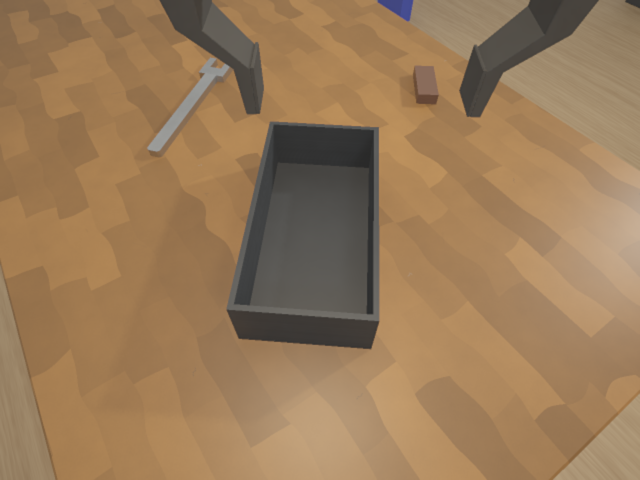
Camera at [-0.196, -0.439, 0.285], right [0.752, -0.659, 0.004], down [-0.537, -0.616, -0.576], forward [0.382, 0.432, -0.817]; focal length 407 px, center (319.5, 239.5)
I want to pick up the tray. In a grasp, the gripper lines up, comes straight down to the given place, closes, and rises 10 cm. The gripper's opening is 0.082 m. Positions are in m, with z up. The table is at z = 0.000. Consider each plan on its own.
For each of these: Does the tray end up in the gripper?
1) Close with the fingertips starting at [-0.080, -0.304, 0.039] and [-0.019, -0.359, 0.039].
Yes.
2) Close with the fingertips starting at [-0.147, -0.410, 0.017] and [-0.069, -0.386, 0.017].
No.
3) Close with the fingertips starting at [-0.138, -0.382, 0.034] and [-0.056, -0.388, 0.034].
No.
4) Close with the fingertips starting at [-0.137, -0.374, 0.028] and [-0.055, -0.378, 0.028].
No.
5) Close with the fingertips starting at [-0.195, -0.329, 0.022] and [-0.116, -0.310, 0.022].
Yes.
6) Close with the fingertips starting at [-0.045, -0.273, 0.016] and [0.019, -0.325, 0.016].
Yes.
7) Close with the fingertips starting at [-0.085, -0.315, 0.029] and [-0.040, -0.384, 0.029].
Yes.
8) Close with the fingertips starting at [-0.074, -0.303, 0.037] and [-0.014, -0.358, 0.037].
Yes.
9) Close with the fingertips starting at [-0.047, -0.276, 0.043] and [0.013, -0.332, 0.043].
Yes.
